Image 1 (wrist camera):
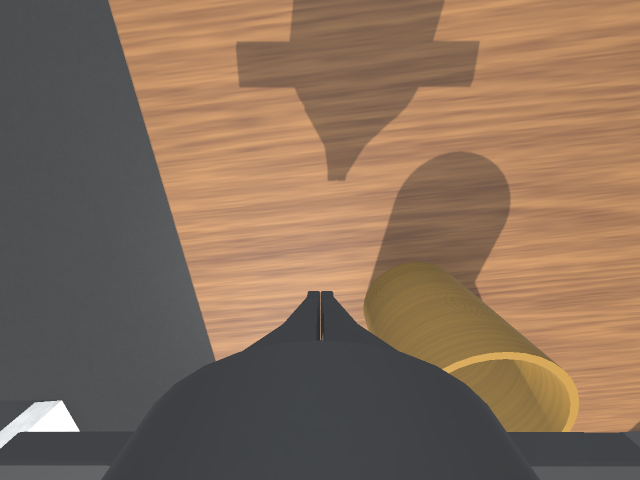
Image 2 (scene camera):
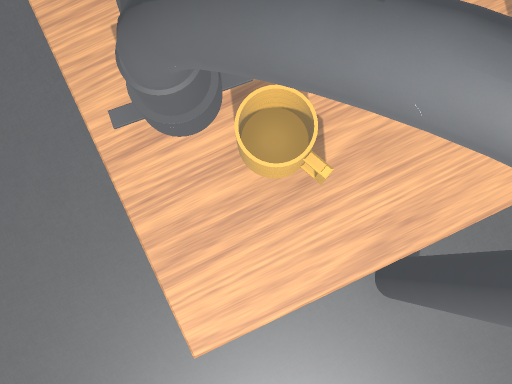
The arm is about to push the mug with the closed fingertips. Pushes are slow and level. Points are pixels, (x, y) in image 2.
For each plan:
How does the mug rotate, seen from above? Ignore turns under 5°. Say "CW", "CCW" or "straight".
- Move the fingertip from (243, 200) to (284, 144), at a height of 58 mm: CCW
